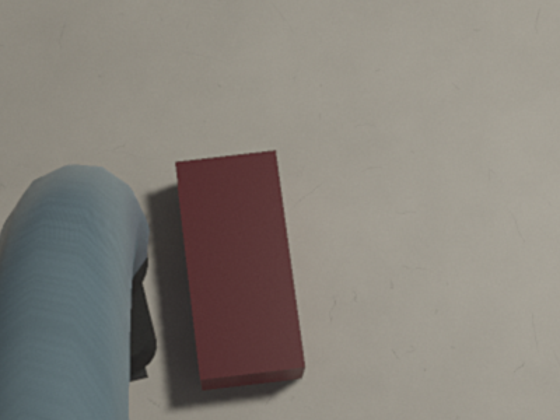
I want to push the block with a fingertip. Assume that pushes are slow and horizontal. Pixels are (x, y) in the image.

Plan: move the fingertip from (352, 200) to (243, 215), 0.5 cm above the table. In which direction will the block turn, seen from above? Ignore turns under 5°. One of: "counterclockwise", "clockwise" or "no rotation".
counterclockwise
